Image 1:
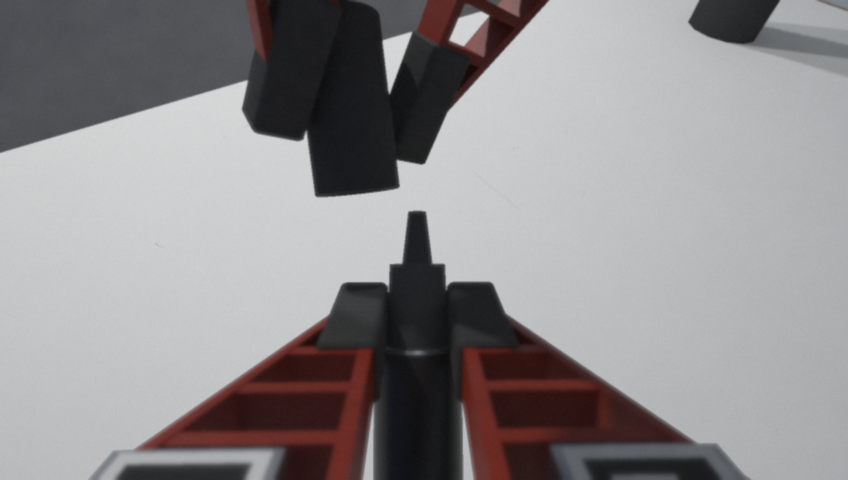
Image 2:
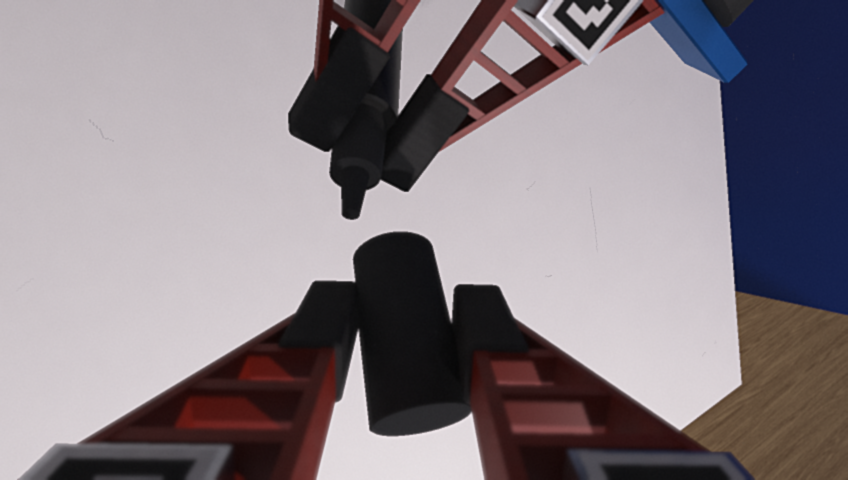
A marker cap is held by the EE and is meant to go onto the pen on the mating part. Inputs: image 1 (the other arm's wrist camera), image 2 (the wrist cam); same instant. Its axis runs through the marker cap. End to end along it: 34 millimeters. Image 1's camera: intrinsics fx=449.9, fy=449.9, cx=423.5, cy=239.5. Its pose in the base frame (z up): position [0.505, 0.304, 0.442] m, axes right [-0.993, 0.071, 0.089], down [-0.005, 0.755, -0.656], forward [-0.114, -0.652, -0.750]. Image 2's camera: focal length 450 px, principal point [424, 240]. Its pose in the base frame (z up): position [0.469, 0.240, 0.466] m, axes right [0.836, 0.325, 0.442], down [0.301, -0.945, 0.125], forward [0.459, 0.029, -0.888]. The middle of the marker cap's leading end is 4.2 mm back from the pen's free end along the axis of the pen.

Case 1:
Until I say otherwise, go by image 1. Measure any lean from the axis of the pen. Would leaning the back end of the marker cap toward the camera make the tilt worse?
Yes
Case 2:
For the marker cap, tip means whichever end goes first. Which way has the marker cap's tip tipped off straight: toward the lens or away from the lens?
Away from the lens, by 8.9°.
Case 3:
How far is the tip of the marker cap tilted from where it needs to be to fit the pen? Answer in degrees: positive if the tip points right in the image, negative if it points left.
+7.0°
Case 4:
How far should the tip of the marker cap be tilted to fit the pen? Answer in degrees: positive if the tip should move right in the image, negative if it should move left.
-7.0°
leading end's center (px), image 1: [358, 192]
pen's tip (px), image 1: [417, 211]
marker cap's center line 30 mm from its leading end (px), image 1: [338, 39]
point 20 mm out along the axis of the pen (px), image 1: [416, 113]
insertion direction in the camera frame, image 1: [0.01, 1.00, -0.09]
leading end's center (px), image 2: [393, 255]
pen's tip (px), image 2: [350, 214]
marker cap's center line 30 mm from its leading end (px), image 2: [418, 398]
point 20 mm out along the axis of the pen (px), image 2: [339, 307]
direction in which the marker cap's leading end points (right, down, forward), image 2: [-0.18, -0.80, 0.58]
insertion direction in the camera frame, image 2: [0.01, -0.84, 0.54]
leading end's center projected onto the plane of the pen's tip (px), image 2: [394, 238]
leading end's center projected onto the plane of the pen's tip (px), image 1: [358, 213]
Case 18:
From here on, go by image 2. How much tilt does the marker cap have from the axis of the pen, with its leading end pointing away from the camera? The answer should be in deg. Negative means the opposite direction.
4.7
